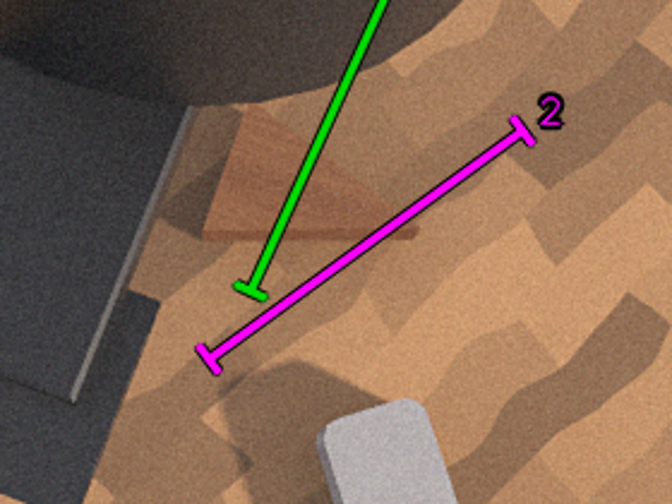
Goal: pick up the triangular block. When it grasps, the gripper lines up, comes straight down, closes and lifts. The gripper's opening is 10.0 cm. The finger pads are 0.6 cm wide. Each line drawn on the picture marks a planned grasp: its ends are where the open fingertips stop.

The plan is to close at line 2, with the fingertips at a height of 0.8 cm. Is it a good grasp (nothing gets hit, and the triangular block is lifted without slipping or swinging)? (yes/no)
yes
